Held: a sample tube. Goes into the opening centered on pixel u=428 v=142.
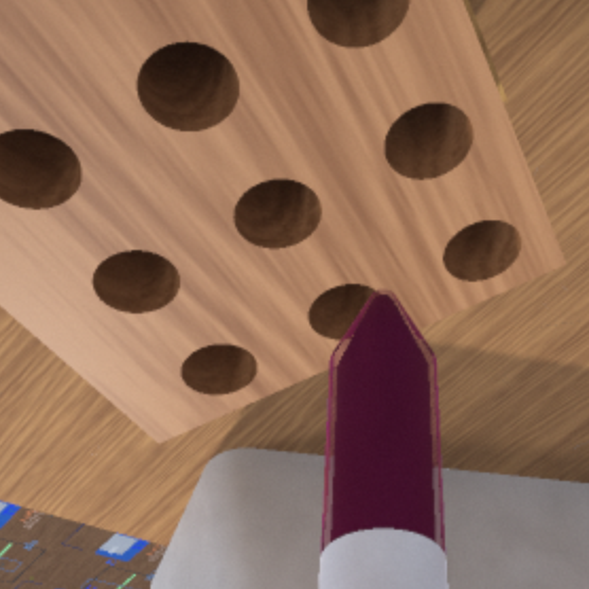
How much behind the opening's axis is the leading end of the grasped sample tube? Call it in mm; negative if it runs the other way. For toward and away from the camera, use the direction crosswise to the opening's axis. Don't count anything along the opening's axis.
-12
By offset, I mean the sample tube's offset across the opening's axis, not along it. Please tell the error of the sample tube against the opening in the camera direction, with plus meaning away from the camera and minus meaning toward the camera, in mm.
-12 mm
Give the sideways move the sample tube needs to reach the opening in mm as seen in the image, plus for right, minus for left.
+14 mm
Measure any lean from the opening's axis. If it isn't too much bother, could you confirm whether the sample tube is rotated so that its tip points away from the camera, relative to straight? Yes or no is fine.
Yes
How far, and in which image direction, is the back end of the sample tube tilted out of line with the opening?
10° to the left
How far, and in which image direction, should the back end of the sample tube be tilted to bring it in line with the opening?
10° to the right
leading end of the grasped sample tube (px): (383, 298)
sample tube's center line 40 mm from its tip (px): (383, 544)
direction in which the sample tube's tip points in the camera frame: [0.00, -0.78, 0.63]
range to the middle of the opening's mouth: 18.0 cm
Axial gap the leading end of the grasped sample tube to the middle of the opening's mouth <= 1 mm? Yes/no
no
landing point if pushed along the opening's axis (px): (333, 114)
